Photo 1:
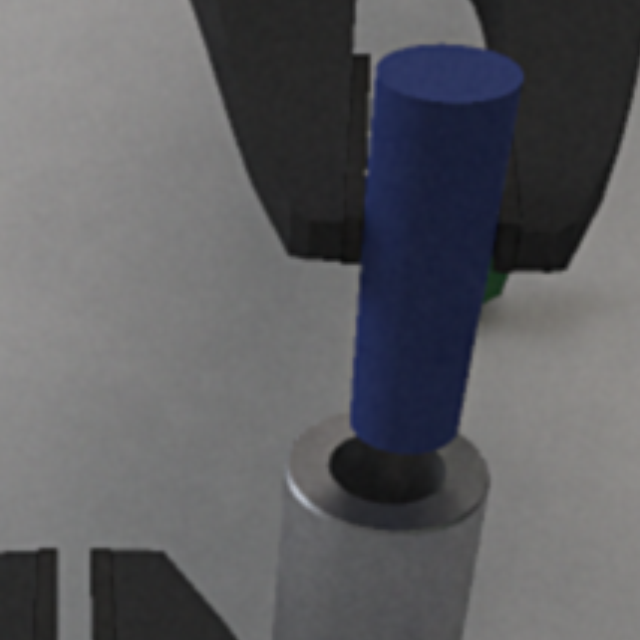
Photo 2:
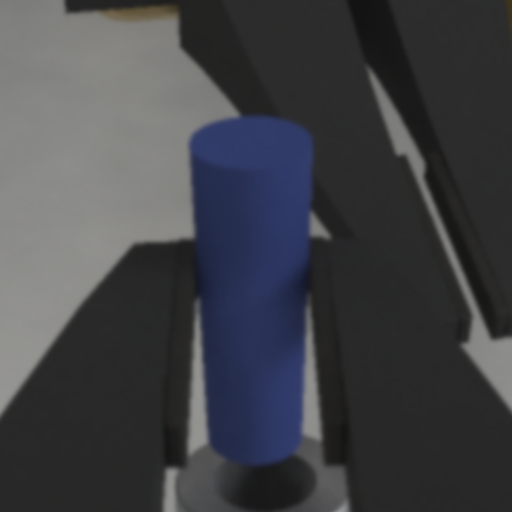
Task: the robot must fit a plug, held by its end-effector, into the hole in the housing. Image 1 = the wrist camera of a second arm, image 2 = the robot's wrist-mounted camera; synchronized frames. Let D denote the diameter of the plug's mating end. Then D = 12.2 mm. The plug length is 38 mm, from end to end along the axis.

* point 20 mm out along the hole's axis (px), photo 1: (407, 308)
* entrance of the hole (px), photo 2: (264, 479)
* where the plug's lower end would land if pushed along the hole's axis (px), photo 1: (397, 469)
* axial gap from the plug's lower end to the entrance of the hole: 6.2 mm
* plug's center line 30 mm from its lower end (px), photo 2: (251, 208)
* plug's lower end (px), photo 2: (254, 435)
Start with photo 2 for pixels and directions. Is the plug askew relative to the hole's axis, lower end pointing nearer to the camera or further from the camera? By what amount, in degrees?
further, 2°
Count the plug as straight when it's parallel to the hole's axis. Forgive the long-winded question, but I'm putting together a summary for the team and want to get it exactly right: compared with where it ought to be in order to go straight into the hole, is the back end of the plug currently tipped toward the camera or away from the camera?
Toward
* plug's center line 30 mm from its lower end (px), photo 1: (438, 154)
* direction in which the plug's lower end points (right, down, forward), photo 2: [0.02, 0.87, 0.49]
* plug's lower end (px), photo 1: (403, 422)
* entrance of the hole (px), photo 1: (387, 467)
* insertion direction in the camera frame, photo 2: [0.02, 0.89, 0.45]
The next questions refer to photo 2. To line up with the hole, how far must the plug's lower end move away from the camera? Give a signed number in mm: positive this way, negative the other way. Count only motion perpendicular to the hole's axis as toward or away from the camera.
-0.2
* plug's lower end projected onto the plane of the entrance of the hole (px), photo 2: (255, 478)
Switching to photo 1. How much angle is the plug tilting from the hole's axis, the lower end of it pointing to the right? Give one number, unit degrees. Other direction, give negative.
0
